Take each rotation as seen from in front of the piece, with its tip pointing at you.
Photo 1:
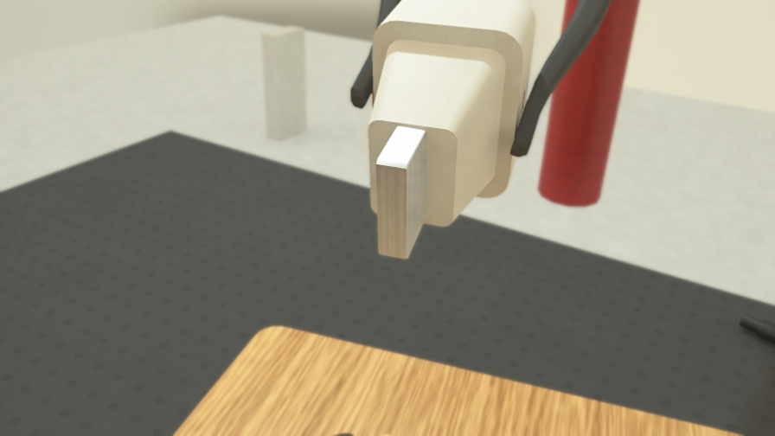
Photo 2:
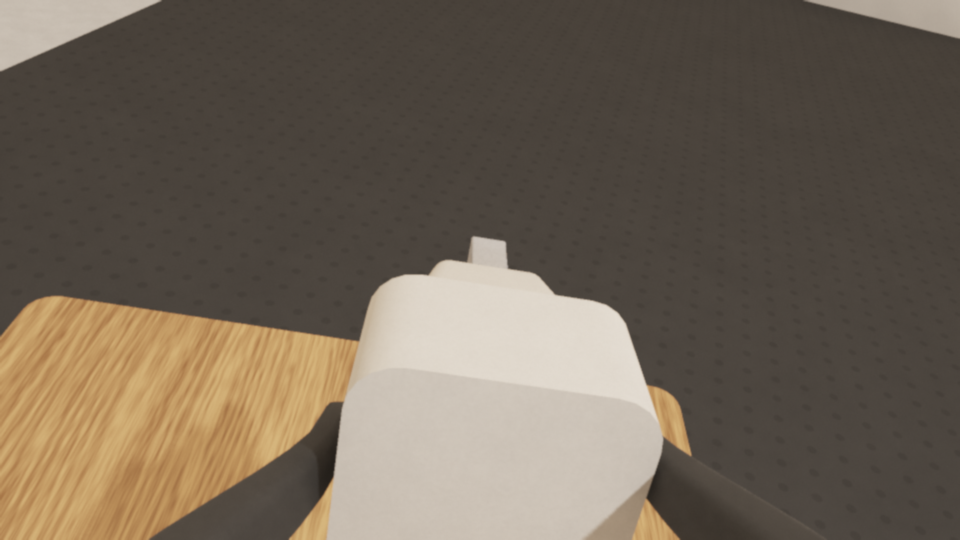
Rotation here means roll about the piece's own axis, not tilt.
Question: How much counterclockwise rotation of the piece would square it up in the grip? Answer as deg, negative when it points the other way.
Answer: -10
